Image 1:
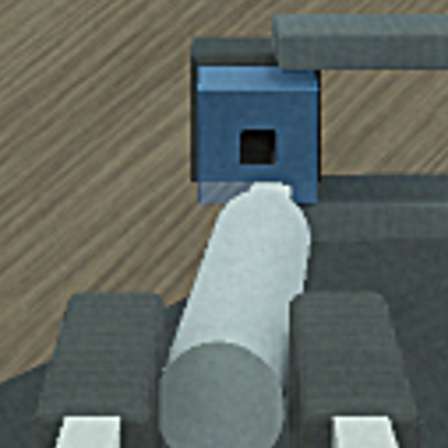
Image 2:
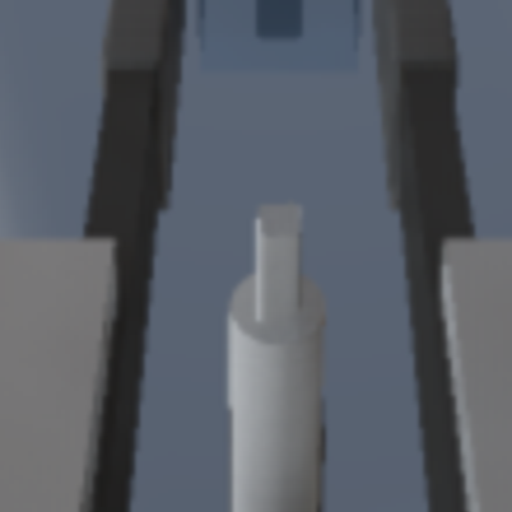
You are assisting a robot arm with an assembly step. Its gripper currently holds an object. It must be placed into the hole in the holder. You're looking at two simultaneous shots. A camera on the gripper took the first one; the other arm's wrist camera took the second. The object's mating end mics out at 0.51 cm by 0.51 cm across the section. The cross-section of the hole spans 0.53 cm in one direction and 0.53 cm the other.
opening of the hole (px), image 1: [258, 147]
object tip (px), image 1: [271, 202]
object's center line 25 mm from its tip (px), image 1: [256, 261]
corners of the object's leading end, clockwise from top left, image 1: [252, 182], [292, 184], [289, 223], [250, 220]
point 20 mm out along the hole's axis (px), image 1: [260, 184]
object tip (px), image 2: [279, 219]
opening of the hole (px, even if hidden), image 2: [279, 24]
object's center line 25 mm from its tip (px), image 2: [277, 349]
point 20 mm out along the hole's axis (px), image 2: [279, 157]
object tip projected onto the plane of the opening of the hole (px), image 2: [279, 30]
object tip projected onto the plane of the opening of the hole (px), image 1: [265, 147]

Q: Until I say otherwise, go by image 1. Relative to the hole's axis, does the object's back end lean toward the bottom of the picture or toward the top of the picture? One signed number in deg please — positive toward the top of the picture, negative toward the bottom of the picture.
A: +1

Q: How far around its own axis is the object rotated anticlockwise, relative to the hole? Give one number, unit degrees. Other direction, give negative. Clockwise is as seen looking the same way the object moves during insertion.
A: -3

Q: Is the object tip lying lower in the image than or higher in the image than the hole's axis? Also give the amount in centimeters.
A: 0.00 cm

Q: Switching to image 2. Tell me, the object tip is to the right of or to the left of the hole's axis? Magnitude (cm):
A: 0.00 cm
